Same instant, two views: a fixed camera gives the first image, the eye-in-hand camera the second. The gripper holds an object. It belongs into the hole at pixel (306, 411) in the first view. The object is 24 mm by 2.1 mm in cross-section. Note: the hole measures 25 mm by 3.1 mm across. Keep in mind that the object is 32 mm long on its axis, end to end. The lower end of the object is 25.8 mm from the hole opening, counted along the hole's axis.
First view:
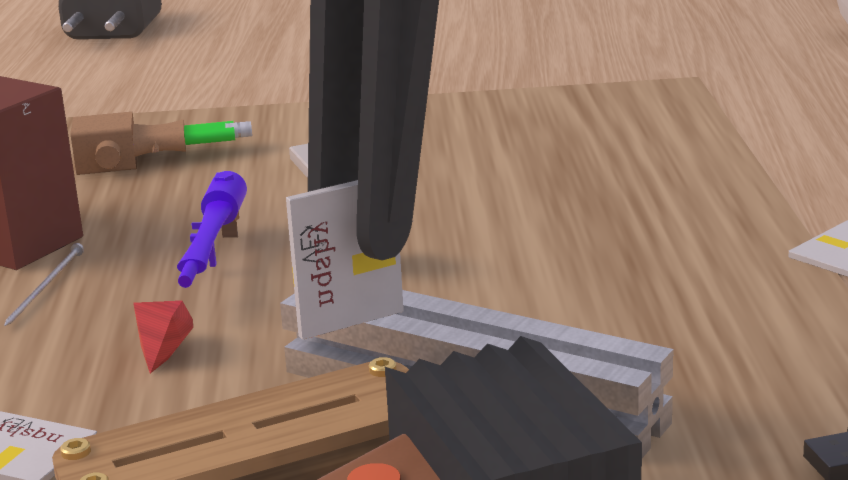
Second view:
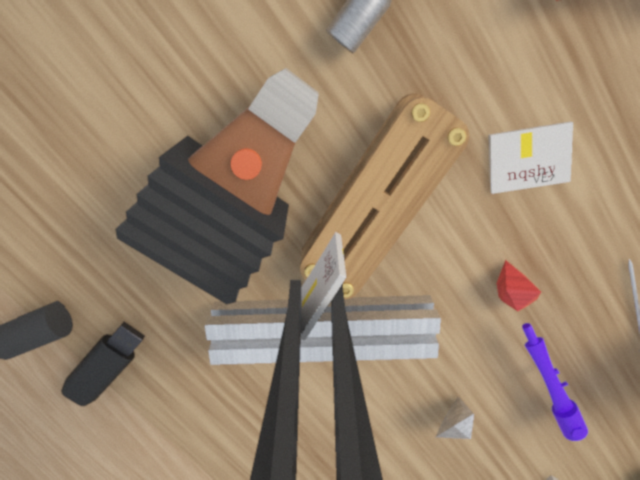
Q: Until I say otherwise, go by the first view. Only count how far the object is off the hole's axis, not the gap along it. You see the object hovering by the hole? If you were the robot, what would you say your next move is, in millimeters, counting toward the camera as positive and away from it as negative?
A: -9.7 mm
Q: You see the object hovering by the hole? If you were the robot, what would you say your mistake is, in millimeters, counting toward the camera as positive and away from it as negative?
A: +9.7 mm
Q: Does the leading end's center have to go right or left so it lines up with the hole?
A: Left
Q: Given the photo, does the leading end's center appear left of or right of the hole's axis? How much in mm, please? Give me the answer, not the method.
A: 11.4 mm right
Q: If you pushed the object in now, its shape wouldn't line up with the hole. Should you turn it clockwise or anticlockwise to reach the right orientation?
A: Turn it clockwise.
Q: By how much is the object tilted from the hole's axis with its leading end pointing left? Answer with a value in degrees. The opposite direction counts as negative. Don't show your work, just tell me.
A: 0
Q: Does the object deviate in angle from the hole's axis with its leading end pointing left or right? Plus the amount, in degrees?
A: 0°
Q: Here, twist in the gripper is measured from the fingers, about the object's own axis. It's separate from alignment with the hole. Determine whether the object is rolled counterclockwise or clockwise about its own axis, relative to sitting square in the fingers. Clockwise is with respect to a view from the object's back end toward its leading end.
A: Clockwise
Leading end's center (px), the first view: x=351, y=324
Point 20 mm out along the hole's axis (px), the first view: x=299, y=332
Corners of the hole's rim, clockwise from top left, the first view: x=252, y=422, x=355, y=394, x=360, y=400, x=257, y=428
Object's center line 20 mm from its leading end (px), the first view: x=345, y=238
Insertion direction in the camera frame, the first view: [0.05, 0.92, 0.40]
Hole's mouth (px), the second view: x=358, y=235
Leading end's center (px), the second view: x=320, y=261
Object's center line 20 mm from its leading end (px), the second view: x=321, y=288
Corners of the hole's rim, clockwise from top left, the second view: x=372, y=207, x=379, y=211, x=344, y=261, x=337, y=257
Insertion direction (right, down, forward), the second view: [0.00, -0.39, 0.92]
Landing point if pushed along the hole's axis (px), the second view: x=320, y=233
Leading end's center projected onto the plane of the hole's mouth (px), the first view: x=359, y=428
